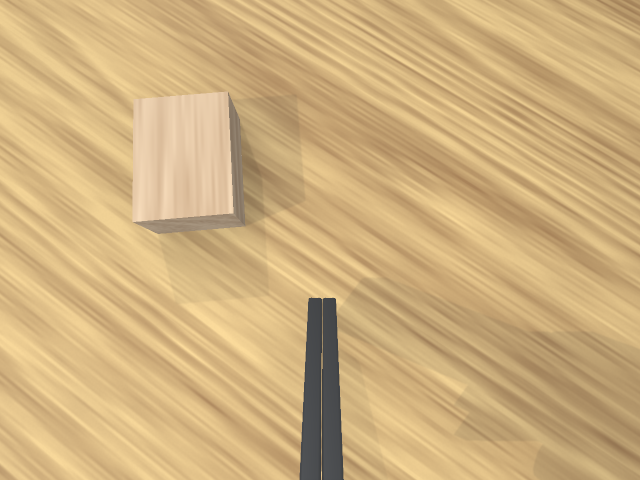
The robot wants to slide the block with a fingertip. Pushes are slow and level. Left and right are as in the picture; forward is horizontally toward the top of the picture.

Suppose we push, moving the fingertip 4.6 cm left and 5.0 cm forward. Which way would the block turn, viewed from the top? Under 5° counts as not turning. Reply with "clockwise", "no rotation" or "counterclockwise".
no rotation
